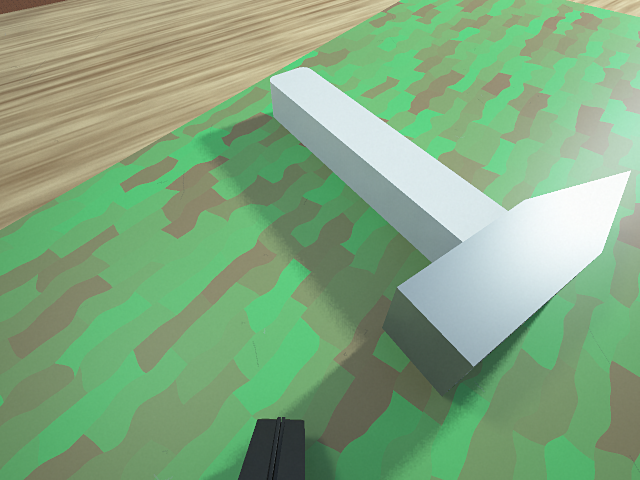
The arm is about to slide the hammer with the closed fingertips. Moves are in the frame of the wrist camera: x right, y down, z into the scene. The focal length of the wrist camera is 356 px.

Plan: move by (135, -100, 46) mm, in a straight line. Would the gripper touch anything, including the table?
Yes.

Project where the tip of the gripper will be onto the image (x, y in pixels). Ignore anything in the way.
(609, 140)

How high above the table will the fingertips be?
34 mm
